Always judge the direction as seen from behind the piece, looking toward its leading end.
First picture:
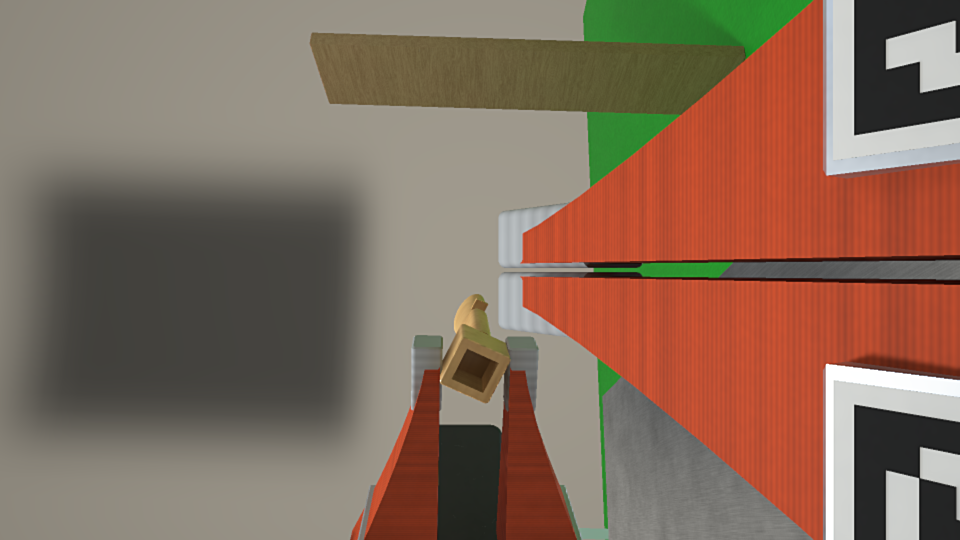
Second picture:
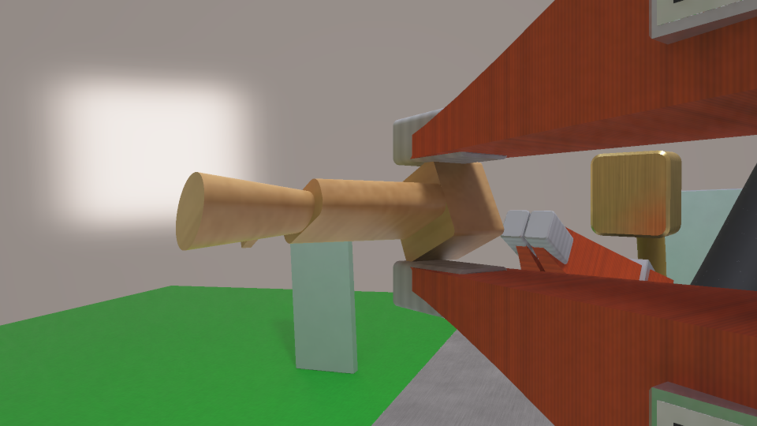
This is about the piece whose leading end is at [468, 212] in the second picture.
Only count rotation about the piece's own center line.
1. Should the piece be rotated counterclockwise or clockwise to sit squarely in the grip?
Clockwise
